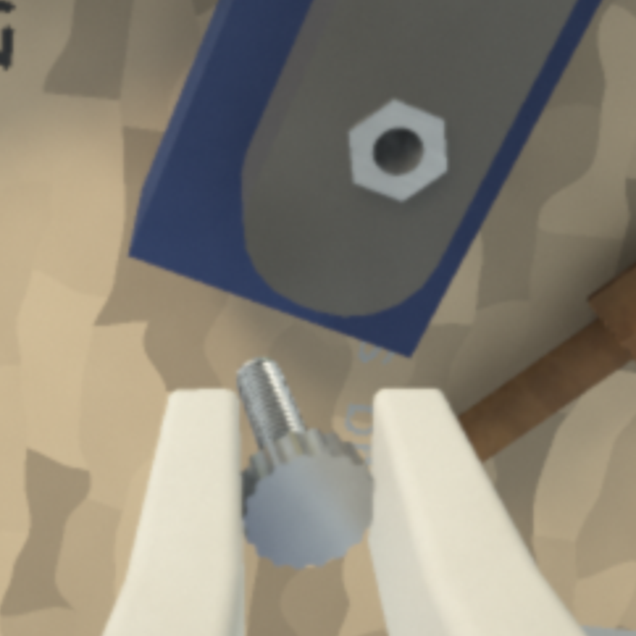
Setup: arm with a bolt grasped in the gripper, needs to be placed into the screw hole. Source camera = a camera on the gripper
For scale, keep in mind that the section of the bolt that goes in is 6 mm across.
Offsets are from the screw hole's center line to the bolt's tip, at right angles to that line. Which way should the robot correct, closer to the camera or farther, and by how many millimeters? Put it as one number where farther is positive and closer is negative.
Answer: -21.3 mm
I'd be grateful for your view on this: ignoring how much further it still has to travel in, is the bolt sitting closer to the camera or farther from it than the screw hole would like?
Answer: farther
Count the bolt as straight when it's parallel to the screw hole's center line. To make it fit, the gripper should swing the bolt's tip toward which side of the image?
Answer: Right
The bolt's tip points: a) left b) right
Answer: a
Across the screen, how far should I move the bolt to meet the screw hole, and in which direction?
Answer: 23.8 mm to the right
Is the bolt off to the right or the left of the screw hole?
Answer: It's off to the left.
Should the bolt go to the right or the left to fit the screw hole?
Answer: It should go to the right.
